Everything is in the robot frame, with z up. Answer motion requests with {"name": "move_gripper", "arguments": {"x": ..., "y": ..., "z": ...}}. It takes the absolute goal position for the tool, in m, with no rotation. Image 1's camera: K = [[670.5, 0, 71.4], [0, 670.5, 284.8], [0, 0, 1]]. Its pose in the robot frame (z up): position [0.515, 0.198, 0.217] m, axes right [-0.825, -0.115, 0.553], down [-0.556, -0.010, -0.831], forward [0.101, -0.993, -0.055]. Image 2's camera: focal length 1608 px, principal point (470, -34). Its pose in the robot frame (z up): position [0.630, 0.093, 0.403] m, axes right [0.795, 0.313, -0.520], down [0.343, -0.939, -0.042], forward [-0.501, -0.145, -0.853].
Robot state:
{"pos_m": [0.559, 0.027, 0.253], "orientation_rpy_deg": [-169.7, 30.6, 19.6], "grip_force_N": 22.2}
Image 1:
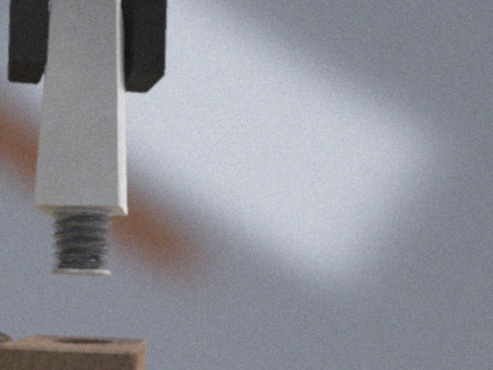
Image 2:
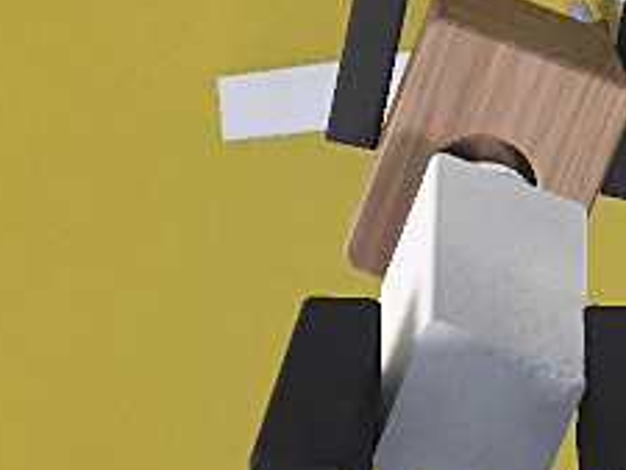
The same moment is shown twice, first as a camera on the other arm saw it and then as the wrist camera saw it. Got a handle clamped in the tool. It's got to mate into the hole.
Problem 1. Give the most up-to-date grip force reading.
22.2 N
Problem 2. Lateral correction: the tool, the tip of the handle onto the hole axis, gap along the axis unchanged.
{"name": "move_gripper", "arguments": {"x": 0.559, "y": 0.025, "z": 0.253}}
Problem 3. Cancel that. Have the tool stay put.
{"name": "move_gripper", "arguments": {"x": 0.559, "y": 0.027, "z": 0.253}}
